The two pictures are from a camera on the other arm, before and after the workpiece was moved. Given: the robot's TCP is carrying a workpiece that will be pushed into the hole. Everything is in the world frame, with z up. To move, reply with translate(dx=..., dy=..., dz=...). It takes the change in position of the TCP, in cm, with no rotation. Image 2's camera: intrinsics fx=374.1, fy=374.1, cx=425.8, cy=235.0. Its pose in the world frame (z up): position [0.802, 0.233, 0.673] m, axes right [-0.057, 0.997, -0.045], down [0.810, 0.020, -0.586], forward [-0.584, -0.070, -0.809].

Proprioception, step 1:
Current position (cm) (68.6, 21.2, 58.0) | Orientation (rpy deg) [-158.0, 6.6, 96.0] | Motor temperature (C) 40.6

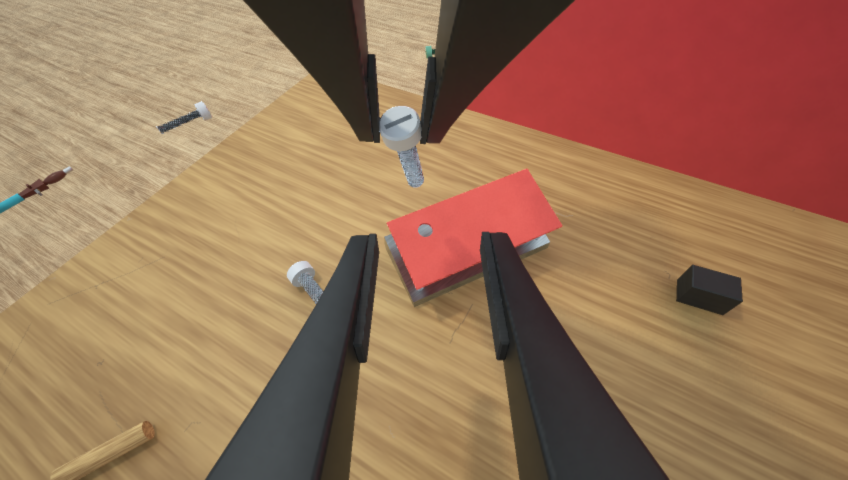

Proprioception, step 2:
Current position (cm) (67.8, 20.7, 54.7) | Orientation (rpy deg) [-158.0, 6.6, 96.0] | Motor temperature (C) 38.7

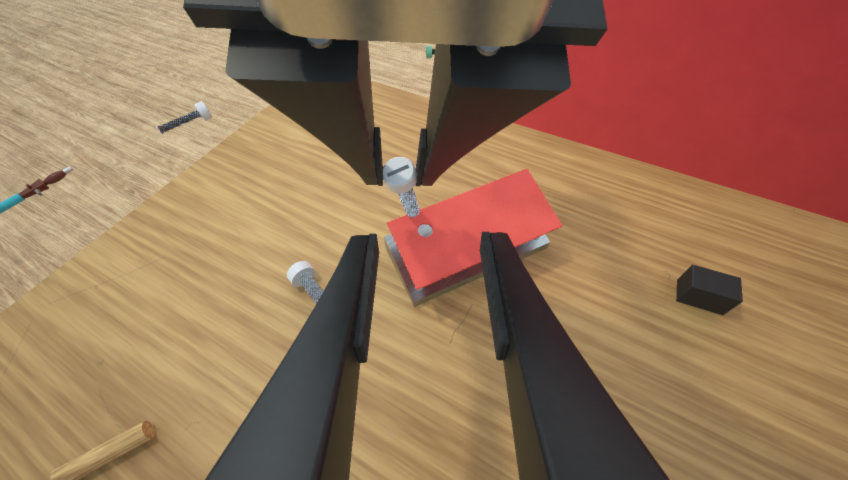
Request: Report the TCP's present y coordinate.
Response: 20.7 cm
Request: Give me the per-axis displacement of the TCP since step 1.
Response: (-0.8, -0.5, -3.3)
